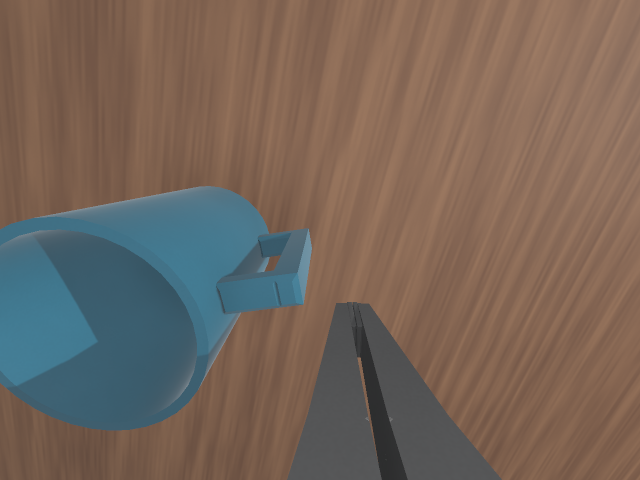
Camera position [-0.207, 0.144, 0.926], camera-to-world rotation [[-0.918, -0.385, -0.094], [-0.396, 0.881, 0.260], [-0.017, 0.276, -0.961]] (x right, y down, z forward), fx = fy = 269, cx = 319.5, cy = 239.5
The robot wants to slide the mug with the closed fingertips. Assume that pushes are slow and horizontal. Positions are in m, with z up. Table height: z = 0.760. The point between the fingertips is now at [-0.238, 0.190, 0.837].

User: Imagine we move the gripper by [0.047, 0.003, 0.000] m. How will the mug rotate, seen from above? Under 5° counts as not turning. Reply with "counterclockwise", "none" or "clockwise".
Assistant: counterclockwise

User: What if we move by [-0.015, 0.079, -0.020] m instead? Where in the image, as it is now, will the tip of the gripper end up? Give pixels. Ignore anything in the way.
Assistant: [309, 426]

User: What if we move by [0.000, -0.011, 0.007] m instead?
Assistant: [366, 300]
